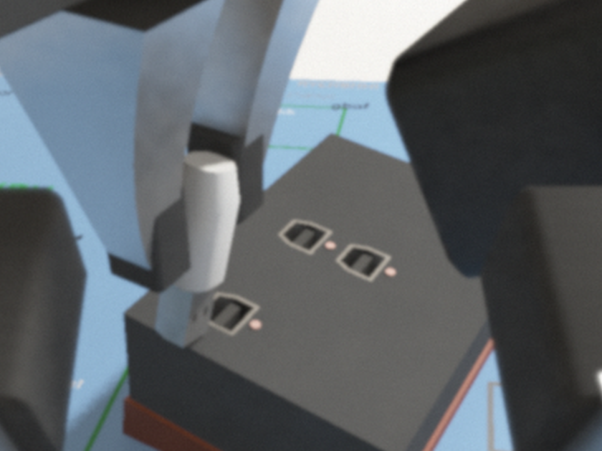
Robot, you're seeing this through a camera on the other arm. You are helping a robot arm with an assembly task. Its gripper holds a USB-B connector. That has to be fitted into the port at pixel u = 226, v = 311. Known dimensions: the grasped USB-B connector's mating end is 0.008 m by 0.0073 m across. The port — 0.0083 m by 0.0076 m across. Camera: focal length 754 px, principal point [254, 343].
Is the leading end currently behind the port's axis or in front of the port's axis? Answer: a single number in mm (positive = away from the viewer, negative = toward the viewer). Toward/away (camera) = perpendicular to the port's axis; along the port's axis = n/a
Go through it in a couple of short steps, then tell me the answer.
Leading end at [179, 332], port at [226, 311]
Gap along the axis ≈ 1.5 mm
Pushed straight in, it lands at [179, 338]
Its miss has a component of 27.9 px toward the viewer
Scale that way ≈ 3.68 px/mm
Offset = 27.9 / 3.68 = 7.6 mm
Final answer: -7.6
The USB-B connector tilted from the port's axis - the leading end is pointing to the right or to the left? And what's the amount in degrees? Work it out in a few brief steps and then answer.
Leading end at [179, 332]
30 mm back along its center line: [205, 181]
If it were straight, that would be at [178, 198]
The difference has a component of 25.5 px to the right
At about 6.24 px/mm, that's 25.5 / 6.24 = 4.1 mm
Its rear end leans asin(4.1 / 30) = 8° that way, so its leading end points to the left
Final answer: Left, 8°
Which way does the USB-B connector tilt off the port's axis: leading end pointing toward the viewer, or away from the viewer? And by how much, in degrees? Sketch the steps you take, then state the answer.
If it were straight, the USB-B connector would be seen about 45° from end-on
It's seen about 57° from end-on
Its rear end leans 57 - 45 = 12° away from the viewer, so its leading end points toward the viewer
Final answer: Toward, 12°
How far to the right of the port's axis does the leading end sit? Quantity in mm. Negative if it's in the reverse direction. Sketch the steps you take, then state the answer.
Leading end at [179, 332], port at [226, 311]
Gap along the axis ≈ 1.5 mm
Pushed straight in, it lands at [179, 338]
Its miss has a component of 46.7 px to the left
Scale that way ≈ 5.24 px/mm
Offset = 46.7 / 5.24 = 8.9 mm
Final answer: -8.9
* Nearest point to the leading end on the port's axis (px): [227, 305]
